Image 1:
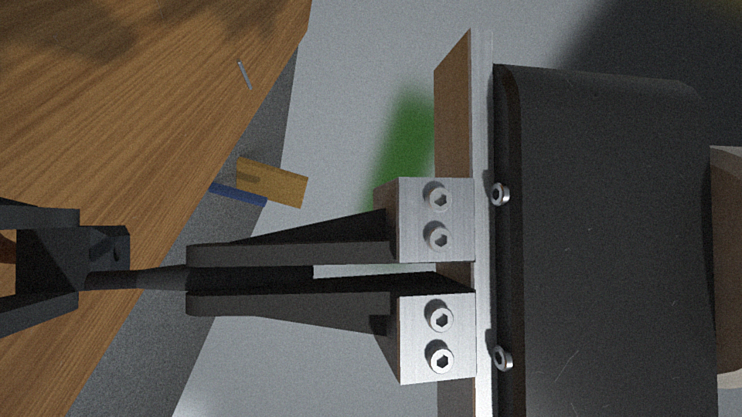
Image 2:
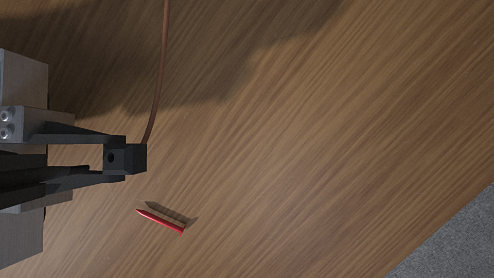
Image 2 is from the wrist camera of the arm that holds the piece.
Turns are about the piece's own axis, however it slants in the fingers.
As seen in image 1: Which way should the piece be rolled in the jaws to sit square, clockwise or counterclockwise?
counterclockwise
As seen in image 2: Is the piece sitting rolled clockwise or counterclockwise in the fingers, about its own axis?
clockwise
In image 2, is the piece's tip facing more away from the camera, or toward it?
away
